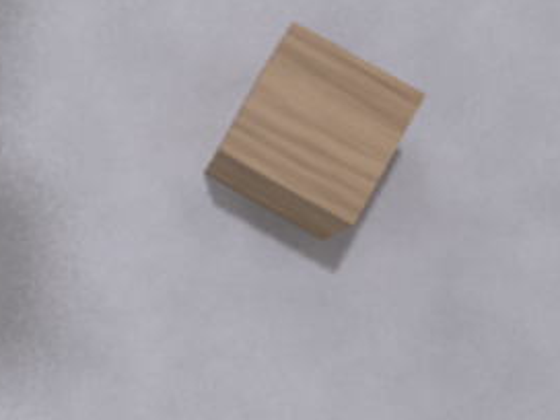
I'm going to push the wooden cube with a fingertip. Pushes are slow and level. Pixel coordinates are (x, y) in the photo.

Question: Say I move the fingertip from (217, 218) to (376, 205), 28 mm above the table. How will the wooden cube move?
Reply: It slides, and turns counterclockwise by about 25° (seen from above).
